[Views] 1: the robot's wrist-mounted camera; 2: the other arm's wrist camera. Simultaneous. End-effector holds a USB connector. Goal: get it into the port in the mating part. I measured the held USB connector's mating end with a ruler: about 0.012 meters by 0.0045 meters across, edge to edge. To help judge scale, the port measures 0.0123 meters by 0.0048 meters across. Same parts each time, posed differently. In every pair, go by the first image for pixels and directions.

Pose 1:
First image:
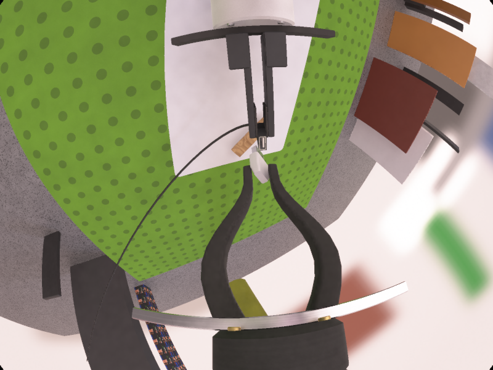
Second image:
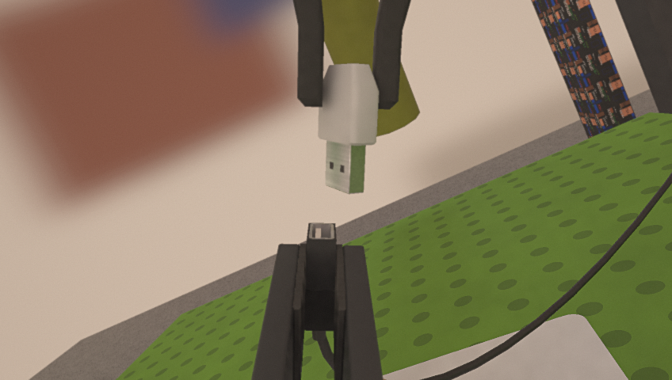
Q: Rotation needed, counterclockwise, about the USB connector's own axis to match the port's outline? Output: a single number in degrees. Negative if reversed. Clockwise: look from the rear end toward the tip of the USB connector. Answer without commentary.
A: -28
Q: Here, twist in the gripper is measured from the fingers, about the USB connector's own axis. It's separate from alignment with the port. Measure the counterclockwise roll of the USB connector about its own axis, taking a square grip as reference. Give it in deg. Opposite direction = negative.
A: +28
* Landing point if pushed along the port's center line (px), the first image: (256, 143)
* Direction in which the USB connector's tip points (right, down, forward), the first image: [-0.04, -0.72, 0.69]

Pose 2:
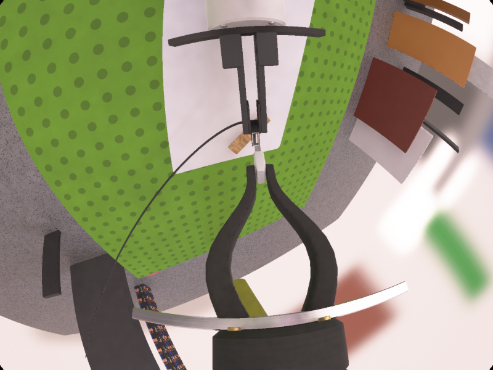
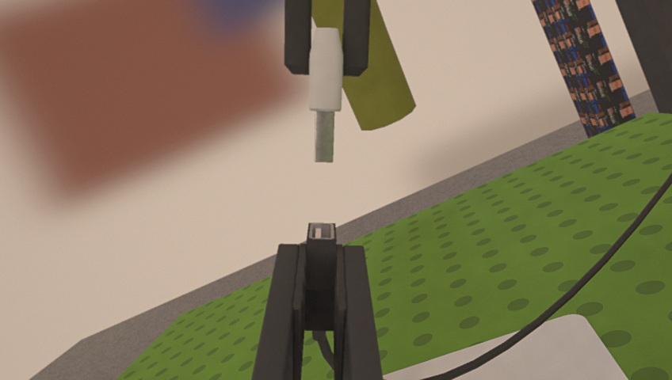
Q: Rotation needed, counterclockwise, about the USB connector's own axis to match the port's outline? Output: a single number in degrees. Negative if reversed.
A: 0
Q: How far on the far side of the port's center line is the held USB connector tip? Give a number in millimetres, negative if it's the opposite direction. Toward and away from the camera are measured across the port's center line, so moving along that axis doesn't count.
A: 0
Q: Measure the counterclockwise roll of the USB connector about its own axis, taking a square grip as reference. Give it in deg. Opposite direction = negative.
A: 0
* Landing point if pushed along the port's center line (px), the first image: (255, 139)
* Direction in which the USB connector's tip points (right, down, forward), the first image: [-0.04, -0.72, 0.69]

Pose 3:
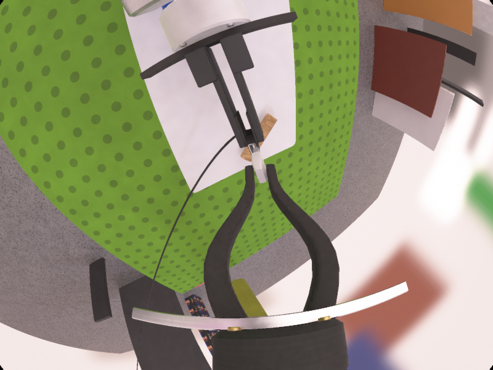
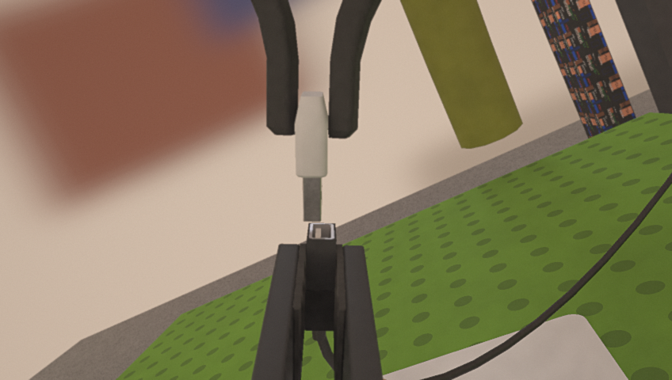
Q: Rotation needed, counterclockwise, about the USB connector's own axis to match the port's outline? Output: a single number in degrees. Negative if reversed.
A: 0
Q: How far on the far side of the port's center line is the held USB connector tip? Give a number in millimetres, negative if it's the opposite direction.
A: +1
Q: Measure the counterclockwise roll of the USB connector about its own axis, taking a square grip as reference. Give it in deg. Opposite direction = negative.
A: +15
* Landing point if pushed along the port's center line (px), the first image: (257, 150)
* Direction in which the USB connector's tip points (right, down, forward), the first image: [-0.03, -0.65, 0.76]

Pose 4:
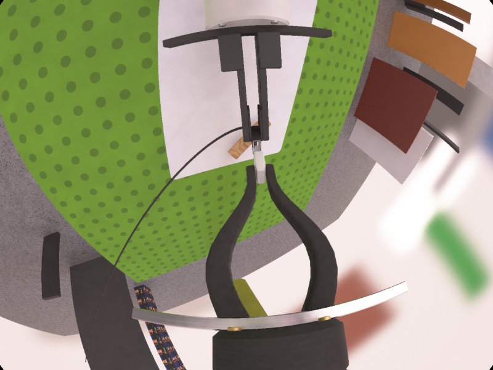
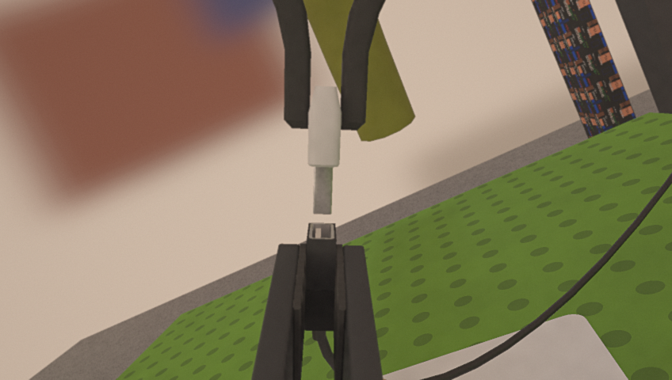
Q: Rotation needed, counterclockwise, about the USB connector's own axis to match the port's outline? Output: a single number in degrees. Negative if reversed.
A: 0
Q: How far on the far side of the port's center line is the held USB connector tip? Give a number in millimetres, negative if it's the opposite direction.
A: 0
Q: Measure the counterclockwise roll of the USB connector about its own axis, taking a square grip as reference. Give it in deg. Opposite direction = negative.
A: 0
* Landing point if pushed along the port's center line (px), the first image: (256, 147)
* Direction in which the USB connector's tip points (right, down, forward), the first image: [-0.04, -0.72, 0.69]

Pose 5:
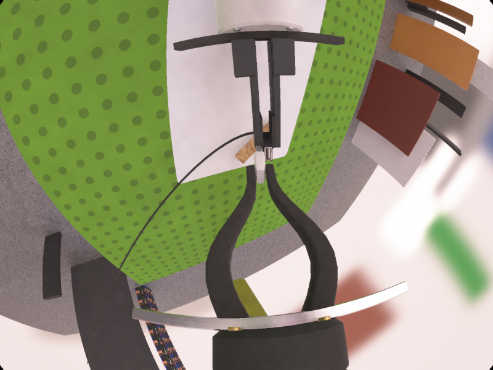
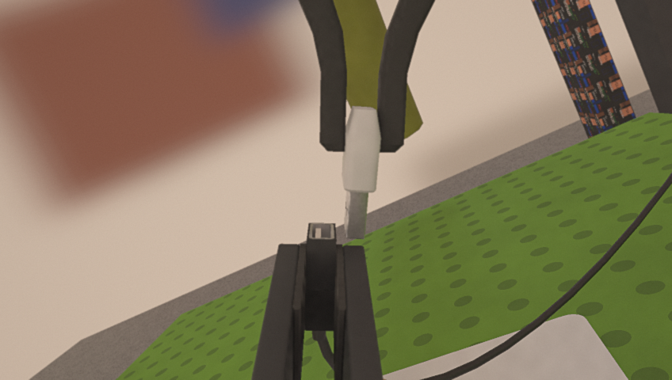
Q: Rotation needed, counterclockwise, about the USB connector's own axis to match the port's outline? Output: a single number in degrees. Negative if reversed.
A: 0
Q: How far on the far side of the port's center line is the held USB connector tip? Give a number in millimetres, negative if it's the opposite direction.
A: -5
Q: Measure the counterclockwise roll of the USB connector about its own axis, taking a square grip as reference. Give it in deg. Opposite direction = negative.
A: 0
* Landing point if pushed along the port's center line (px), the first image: (258, 151)
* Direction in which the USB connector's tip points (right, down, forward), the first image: [0.01, -0.70, 0.71]
